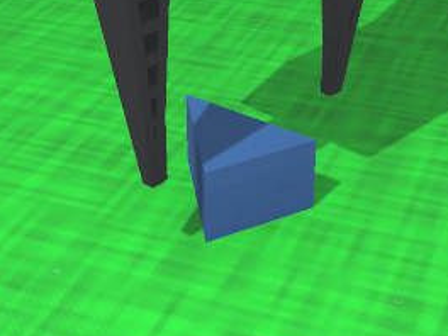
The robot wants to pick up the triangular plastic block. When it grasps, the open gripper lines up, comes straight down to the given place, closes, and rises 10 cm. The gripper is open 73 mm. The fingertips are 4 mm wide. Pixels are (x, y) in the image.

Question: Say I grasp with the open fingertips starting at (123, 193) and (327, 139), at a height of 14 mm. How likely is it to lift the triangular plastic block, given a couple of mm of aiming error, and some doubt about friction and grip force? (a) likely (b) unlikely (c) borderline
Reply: a
